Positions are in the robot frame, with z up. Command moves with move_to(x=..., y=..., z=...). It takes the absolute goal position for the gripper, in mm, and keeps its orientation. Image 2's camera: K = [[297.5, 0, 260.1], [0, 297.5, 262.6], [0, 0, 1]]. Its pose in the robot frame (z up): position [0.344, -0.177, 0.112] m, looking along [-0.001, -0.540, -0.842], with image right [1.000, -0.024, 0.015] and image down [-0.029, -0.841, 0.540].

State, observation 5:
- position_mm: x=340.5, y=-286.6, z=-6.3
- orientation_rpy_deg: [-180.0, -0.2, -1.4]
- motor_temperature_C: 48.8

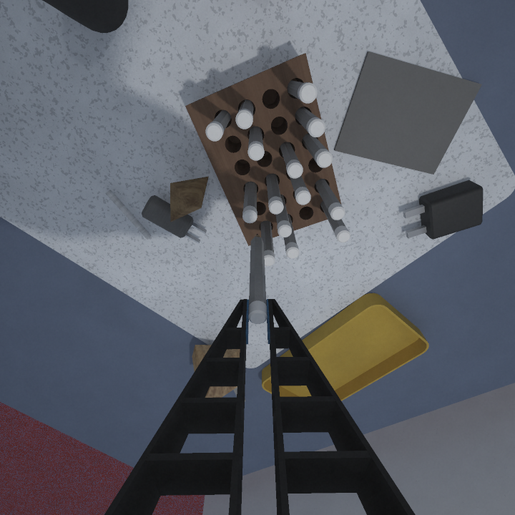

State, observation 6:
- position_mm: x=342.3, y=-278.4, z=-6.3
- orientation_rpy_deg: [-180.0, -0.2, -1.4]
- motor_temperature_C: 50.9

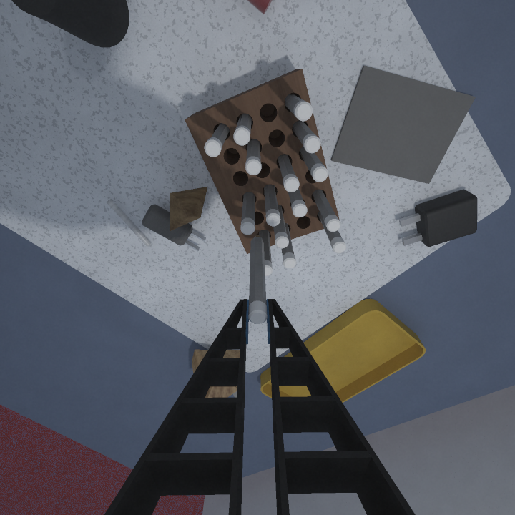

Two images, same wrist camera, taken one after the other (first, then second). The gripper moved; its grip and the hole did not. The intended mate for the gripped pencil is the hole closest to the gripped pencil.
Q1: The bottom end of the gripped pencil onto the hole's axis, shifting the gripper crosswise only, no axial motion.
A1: move_to(x=342.2, y=-279.5, z=-6.3)
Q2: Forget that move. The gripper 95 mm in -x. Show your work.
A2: Now at x=342.3, y=-278.4, z=-6.3
Move by x=-95.0, y=0.0, z=0.0
x: 342.3 - 95.0 = 247.3
y: -278.4 + 0.0 = -278.4
z: -6.3 + 0.0 = -6.3
Final answer: move_to(x=247.3, y=-278.4, z=-6.3)
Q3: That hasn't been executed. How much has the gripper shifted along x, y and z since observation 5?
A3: x=1.8, y=8.2, z=0.0
